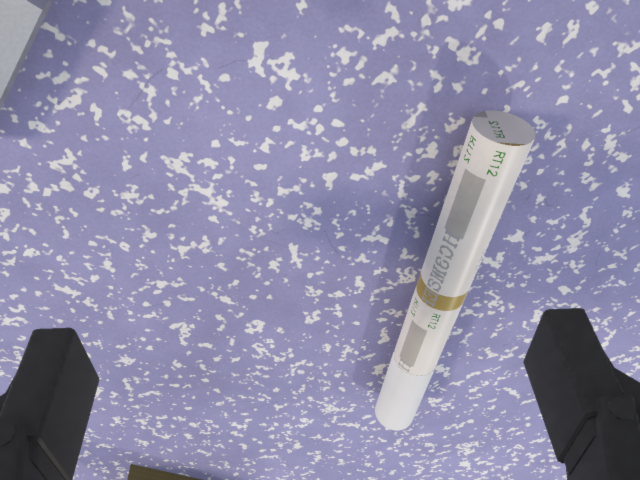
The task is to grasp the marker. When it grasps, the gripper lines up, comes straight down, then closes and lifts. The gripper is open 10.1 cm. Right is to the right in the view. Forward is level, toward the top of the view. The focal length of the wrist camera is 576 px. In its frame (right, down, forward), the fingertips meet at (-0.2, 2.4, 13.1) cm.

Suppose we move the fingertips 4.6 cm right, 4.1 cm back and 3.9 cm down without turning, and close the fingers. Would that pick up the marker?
No.

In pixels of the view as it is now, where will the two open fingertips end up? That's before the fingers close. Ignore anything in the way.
(295, 322) and (601, 310)
